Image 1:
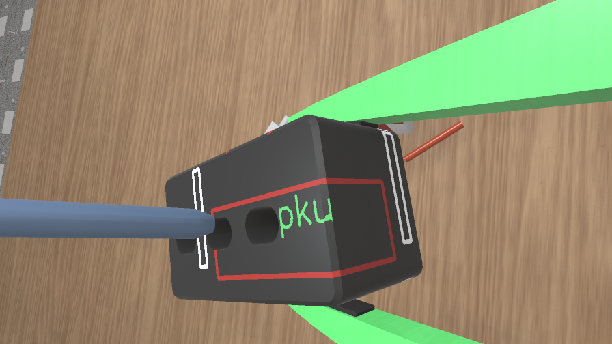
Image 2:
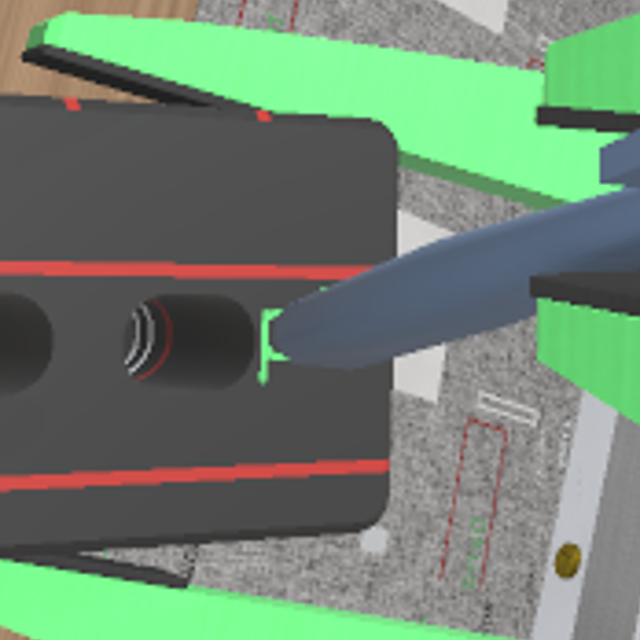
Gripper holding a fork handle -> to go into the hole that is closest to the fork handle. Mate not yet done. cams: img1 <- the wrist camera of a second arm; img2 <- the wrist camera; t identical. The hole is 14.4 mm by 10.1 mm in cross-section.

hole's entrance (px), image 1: (261, 225)
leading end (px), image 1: (210, 224)
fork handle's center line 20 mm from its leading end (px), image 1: (108, 221)
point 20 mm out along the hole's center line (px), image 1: (192, 232)
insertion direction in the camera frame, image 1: [0.70, 0.03, 0.71]
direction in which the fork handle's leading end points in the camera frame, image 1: [0.83, 0.11, 0.55]
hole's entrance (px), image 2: (190, 343)
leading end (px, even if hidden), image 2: (317, 338)
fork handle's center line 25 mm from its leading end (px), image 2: (396, 310)
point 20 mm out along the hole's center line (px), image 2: (271, 349)
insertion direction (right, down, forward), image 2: [-0.58, 0.09, 0.81]
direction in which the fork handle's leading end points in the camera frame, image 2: [-0.42, 0.22, 0.88]
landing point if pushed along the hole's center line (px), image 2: (240, 332)
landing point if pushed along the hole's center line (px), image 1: (273, 219)
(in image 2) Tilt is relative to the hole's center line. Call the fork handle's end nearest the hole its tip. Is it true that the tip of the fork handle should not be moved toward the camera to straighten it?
No
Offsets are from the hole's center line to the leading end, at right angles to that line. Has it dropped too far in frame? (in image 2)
No
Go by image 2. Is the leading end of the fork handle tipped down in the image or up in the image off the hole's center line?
down
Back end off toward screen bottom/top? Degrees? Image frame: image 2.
Toward screen top, 6°
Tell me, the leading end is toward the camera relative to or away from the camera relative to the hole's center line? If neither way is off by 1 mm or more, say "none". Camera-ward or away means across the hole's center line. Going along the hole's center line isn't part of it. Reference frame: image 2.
away
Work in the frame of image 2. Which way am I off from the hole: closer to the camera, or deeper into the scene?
Deeper into the scene.
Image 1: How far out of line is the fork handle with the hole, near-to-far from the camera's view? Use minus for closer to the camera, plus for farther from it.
-5 mm
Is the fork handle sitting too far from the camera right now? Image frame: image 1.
No
